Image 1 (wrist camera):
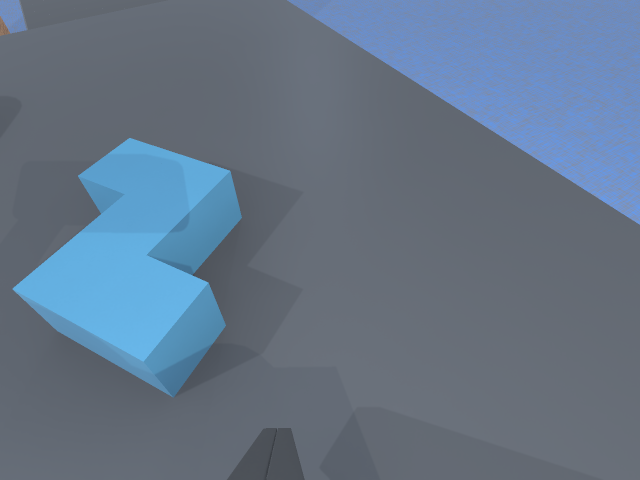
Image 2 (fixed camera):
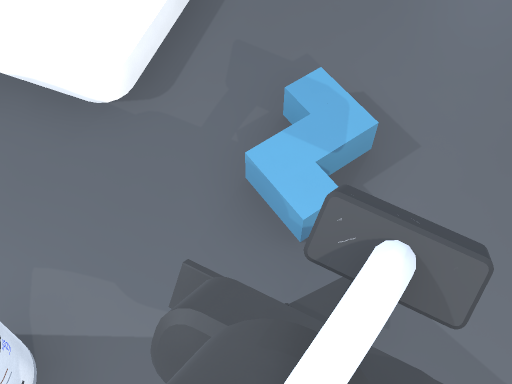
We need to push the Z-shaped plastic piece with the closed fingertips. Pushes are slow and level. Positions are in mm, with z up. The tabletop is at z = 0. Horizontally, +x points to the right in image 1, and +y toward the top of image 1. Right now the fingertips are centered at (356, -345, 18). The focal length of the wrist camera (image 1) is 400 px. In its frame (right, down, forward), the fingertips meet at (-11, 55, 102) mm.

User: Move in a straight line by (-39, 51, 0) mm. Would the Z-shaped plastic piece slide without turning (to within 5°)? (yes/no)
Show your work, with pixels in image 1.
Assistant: The push goes from (278, 454) to (173, 289).
In image 1, it goes mostly up.
The center of mass is at (148, 246). Projected to the push's height, it's at (144, 239).
The push's line passes through the center of mass.
Pushing up, through the center of mass, slides it with almost no turn.
Answer: yes

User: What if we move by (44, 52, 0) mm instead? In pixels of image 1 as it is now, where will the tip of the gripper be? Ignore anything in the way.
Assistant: (419, 285)

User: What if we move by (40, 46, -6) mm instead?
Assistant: (408, 309)

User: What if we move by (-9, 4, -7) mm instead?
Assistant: (249, 446)

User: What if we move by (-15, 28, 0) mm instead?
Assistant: (234, 351)
